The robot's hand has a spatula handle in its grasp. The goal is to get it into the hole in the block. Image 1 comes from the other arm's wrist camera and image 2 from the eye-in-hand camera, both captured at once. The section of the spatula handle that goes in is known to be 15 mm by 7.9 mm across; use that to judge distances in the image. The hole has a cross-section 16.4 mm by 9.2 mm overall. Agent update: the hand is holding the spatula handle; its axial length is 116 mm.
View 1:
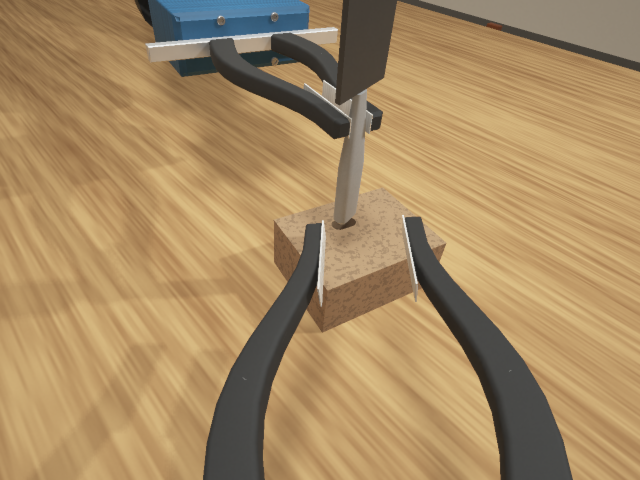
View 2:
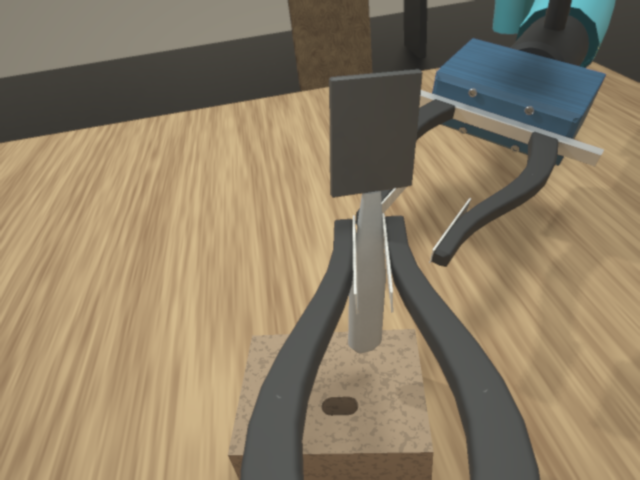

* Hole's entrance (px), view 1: (343, 223)
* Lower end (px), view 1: (344, 219)
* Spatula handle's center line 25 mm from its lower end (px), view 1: (348, 185)
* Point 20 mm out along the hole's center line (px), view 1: (347, 196)
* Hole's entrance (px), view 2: (339, 406)
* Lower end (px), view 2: (364, 348)
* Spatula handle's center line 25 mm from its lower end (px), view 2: (366, 304)
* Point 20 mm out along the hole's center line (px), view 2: (335, 378)
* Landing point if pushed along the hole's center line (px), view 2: (367, 374)
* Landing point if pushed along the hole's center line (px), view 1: (340, 244)
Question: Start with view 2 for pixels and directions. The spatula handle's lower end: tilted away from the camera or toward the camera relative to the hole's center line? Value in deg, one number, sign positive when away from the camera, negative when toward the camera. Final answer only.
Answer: -5
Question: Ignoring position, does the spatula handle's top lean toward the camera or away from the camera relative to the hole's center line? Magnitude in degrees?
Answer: 5 deg away
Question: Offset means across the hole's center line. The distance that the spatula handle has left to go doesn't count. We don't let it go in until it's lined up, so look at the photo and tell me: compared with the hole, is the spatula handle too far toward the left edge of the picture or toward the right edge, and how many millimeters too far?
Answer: Toward the right edge, 14 mm
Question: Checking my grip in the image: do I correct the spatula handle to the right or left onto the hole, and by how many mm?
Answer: Left, 14 mm
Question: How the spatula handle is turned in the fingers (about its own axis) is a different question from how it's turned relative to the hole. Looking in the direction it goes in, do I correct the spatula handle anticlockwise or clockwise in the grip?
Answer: clockwise
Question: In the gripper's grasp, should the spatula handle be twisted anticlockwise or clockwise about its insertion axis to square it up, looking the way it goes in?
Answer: Clockwise
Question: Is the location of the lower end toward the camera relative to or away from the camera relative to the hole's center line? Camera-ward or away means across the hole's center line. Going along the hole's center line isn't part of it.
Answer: Away
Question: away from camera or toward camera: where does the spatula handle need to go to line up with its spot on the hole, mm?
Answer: toward camera, 15 mm
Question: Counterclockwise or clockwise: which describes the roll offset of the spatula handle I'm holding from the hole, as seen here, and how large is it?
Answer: Counterclockwise, 19°.
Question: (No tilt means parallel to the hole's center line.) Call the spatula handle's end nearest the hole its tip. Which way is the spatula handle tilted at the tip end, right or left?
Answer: Left
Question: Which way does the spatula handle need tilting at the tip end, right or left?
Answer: Right
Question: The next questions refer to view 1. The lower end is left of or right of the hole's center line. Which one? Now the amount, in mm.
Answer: 0 mm
